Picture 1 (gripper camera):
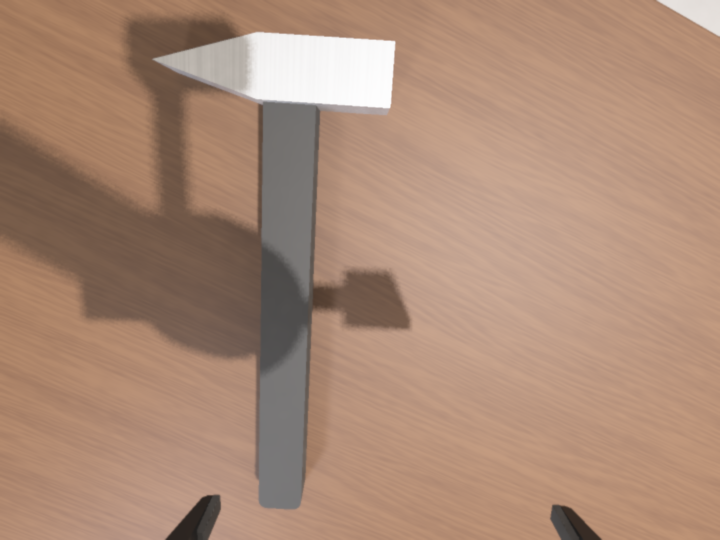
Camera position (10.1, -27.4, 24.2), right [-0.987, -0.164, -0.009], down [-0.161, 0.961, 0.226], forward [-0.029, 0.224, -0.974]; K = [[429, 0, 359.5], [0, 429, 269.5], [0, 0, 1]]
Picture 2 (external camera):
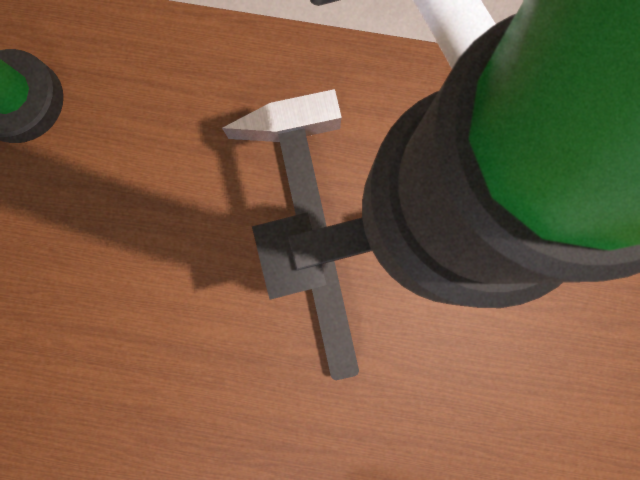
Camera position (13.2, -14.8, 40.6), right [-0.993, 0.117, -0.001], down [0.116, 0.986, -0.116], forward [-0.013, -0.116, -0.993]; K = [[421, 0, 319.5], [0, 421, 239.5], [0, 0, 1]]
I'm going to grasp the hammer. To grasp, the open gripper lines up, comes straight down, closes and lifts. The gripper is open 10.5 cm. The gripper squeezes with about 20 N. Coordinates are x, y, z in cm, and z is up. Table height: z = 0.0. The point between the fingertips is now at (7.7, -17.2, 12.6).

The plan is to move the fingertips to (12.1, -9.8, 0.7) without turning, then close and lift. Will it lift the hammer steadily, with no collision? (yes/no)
no
